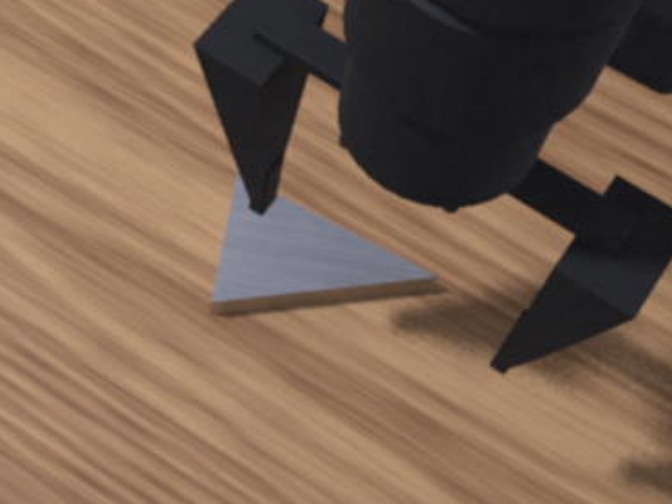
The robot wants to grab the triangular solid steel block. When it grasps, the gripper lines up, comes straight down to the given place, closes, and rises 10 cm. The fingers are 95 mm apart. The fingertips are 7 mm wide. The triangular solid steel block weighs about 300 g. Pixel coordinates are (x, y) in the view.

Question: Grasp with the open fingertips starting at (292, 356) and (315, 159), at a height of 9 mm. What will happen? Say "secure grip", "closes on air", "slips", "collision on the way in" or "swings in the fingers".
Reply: secure grip
